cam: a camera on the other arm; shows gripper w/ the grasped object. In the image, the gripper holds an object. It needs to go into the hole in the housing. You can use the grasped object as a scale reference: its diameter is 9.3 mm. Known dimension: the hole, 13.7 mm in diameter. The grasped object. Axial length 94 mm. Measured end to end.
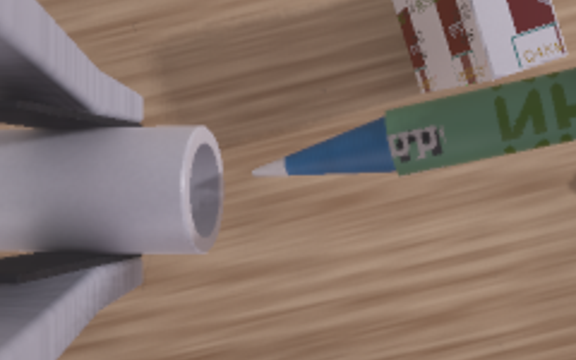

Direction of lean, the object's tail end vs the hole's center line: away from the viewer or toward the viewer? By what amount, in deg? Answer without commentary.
1.9 deg toward
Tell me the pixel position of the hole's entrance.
(205, 190)
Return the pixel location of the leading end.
(253, 173)
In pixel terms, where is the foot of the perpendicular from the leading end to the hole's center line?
(250, 190)
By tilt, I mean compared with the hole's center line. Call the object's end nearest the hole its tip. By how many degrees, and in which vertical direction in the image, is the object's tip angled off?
11.4° down
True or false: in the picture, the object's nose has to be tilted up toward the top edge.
True
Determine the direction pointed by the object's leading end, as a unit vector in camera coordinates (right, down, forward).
[-0.95, 0.20, 0.26]
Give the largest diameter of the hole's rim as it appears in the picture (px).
95
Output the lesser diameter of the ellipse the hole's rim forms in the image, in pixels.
30
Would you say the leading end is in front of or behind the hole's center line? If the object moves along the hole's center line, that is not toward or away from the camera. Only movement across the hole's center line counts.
behind
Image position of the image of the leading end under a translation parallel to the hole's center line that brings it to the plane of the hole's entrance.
(209, 173)
